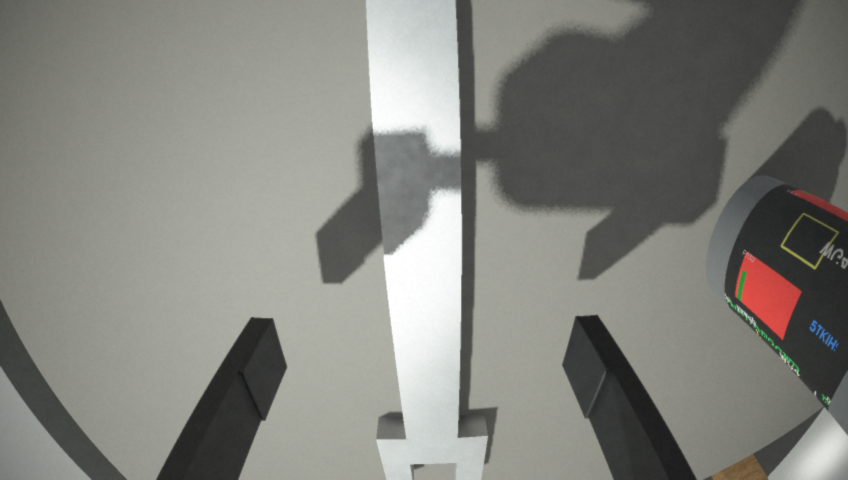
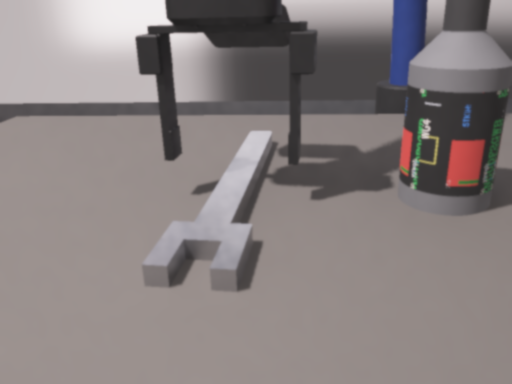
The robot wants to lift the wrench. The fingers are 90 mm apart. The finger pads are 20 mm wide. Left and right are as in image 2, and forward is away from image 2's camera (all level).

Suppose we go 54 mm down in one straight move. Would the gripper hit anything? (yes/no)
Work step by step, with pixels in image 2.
Path of the gripper's tip: (232, 158) to (235, 220)
Height above the table: 33 mm to -20 mm
After 34 mm, a finger hits the table at (292, 196).
Answer: yes
